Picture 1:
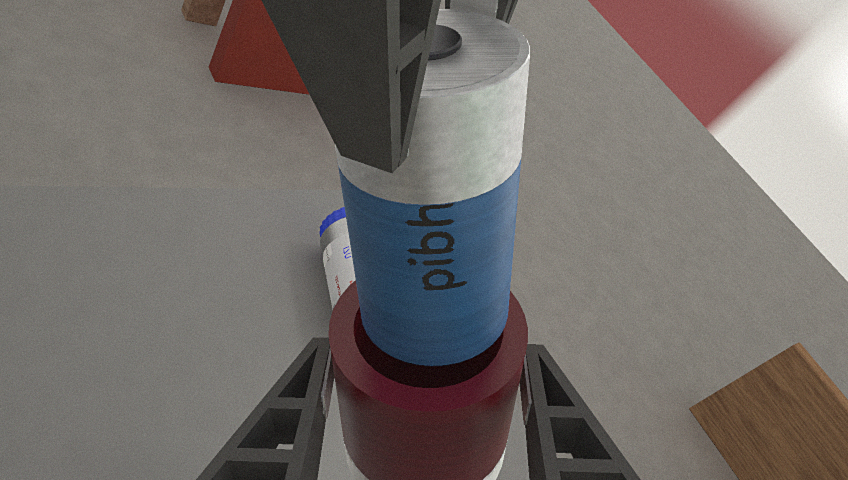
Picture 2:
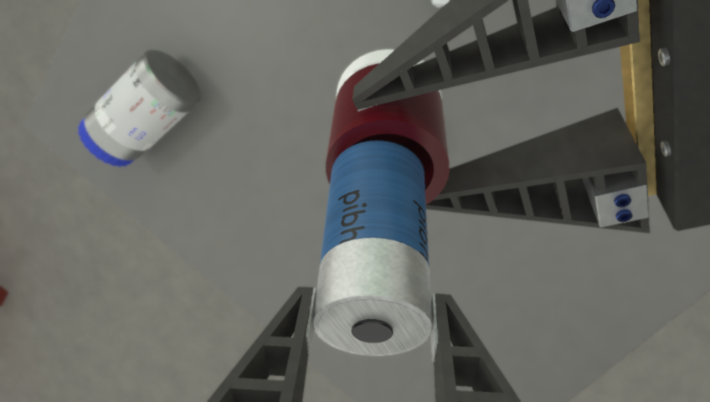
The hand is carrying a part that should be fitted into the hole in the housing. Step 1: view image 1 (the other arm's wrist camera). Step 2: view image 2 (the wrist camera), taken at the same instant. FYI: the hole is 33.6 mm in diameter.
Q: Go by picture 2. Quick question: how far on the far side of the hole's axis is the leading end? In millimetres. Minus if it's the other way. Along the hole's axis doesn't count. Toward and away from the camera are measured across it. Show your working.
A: Picture 2: leading end at [377, 175], hole at [387, 171]
Picture 1: leading end at [434, 307], hole at [428, 324]
Let g be the gap along the axis, d the offset away from picture 2's camera, and s the offset to the right in picture 2
s ≈ -3.3 mm
In picture 2 it looks 1.6 mm out along the axis: 0.65 g + 0.76 d + 0.01 s = 1.6
In picture 1 it looks 1.2 mm across the axis (right is positive): -0.92 d - 0.39 s = 1.2
Solving: g = 2.4 mm, d = 0.1 mm
Final answer: 0.1
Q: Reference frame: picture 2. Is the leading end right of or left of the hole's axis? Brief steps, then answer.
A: Leading end at [377, 175], hole at [387, 171]
Gap along the axis ≈ 2.4 mm
Pushed straight in, it lands at [377, 171]
Its miss has a component of 9.1 px left
Scale that way ≈ 2.78 px/mm
Offset = 9.1 / 2.78 = 3.3 mm
Final answer: left
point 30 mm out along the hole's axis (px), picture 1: [431, 222]
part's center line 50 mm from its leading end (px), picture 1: [427, 108]
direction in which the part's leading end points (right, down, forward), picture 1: [0.03, 0.75, 0.66]
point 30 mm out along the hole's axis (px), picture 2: [385, 232]
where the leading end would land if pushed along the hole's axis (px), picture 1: [434, 314]
